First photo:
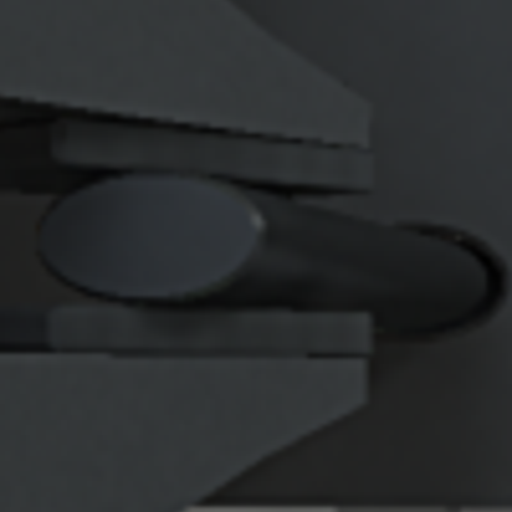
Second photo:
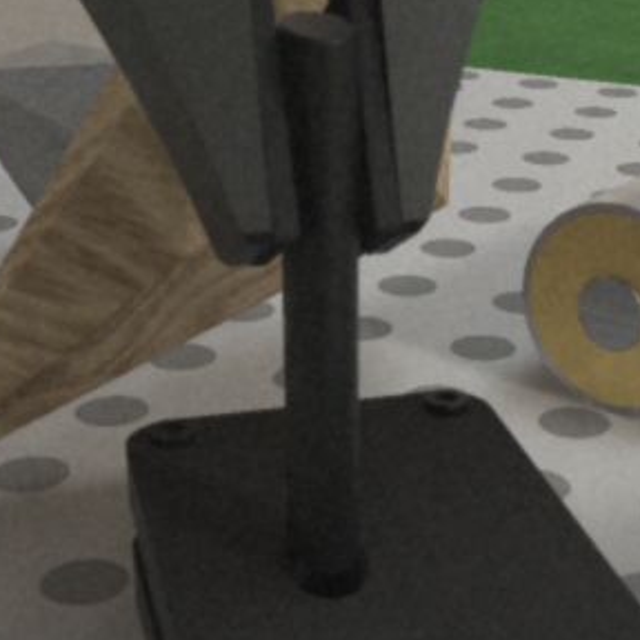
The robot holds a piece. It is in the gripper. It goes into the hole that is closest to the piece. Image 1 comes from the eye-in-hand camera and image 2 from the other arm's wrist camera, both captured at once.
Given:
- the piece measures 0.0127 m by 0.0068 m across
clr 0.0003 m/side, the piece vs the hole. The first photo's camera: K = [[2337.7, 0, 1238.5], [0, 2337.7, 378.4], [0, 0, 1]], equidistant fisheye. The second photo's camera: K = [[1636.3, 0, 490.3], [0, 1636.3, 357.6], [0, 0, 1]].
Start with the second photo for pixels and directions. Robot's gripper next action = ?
It's lined up and straight, so guide it straight in.
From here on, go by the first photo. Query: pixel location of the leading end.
(402, 282)
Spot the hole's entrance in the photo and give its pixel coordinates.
(412, 283)
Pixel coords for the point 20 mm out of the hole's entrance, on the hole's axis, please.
(335, 270)
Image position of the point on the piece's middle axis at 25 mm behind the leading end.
(301, 264)
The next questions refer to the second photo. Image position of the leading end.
(323, 544)
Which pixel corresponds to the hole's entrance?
(323, 560)
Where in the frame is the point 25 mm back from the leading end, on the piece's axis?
(320, 312)
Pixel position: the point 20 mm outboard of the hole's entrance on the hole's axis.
(321, 379)
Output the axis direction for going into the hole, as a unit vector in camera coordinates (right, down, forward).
[-0.03, 0.92, 0.40]
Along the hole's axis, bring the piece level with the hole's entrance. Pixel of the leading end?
(323, 559)
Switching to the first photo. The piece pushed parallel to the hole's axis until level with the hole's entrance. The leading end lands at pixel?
(408, 283)
